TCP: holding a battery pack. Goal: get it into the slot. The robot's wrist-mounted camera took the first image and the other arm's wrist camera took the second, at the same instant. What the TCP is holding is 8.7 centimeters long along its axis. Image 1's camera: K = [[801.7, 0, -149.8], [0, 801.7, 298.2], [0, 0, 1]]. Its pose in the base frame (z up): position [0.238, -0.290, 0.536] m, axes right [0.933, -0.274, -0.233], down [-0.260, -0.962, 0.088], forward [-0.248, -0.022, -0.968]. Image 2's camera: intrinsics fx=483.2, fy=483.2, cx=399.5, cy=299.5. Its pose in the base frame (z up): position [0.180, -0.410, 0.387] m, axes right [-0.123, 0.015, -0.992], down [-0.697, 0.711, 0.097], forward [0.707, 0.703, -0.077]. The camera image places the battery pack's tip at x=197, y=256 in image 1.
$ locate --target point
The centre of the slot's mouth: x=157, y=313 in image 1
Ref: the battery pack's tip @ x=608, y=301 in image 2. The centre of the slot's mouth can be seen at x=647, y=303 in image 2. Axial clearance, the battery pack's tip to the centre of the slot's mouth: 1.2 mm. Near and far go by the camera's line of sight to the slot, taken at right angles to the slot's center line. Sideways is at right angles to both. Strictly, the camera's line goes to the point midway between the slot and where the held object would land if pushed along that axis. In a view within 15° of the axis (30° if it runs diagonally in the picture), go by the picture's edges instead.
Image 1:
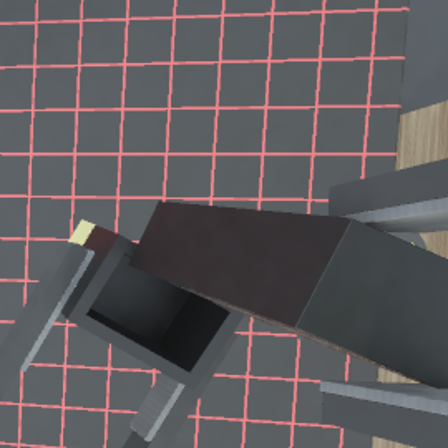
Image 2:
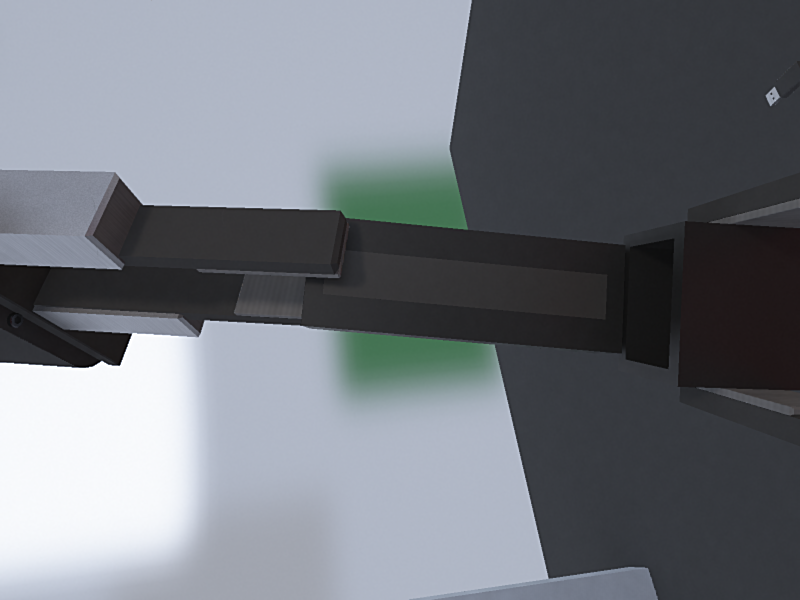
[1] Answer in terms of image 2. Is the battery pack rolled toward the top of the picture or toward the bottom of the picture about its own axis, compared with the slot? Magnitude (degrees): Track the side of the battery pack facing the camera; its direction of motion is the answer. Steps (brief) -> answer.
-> Across its tip, its midline runs from x=606, y=353 to x=610, y=251
Matched to the slot, that would run from x=604, y=353 to x=613, y=250
So it's rolled about 6° toward the top of the picture
So: 6 degrees up
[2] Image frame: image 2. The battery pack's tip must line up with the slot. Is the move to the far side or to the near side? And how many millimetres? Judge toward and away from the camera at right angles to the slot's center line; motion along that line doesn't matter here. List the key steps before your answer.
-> Image 2: tip at x=608, y=301, slot at x=647, y=303
Image 1: tip at x=197, y=256, slot at x=157, y=313
Let g be the gap along the axis, d the offset away from image 2's camera, and s the offset downward in image 2
s ≈ 0.1 mm
In image 2 it looks 10.3 mm out along the axis: 0.85 g + 0.53 d = 10.3
In image 1 it looks -17.5 mm across the axis (down is positive): -1.0 d + 0.08 s = -17.5
Solving: g = 1.2 mm, d = 17.5 mm
So: 17.5 mm to the near side
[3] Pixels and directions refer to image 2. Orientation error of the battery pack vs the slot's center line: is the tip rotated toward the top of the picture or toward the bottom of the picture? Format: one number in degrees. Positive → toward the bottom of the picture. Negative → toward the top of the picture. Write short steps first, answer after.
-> Tip at x=608, y=301
50 mm back along its center line: x=440, y=286
If it were straight, that would be at x=440, y=294
The difference has a component of 7.8 px toward the top of the picture
At about 3.47 px/mm, that's 7.8 / 3.47 = 2.2 mm
Its rear end leans asin(2.2 / 50) = 3° that way, so its tip points toward the bottom of the picture
So: 3
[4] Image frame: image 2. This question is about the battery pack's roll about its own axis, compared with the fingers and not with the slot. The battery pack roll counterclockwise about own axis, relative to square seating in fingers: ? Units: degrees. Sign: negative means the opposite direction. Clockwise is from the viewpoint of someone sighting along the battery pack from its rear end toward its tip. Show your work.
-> Across its tip, its midline runs from x=606, y=353 to x=610, y=251
Square in the fingers, that would run from x=616, y=349 to x=601, y=258
So it's rolled about 21° clockwise
So: -21
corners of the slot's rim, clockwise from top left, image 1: x=124, y=253, x=230, y=311, x=189, y=372, x=85, y=314
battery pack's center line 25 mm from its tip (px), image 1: x=238, y=267
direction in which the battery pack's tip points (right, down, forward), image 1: [0.05, -0.15, 0.99]
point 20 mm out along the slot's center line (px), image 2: x=573, y=300
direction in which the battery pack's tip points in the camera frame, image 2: [1.00, 0.09, 0.04]
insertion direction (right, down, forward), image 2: [1.00, 0.04, 0.08]
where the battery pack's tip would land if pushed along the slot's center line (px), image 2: x=612, y=302
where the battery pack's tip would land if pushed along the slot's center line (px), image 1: x=195, y=255
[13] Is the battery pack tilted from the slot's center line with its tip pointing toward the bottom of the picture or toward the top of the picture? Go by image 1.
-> down
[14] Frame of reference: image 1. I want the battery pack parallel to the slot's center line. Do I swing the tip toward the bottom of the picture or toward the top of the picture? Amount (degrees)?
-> 2 degrees up
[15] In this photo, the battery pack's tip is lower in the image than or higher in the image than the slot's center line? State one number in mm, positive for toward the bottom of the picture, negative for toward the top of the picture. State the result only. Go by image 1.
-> -17.6
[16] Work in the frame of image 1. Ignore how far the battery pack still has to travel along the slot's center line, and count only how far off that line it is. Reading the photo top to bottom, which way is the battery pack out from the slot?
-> Toward the top
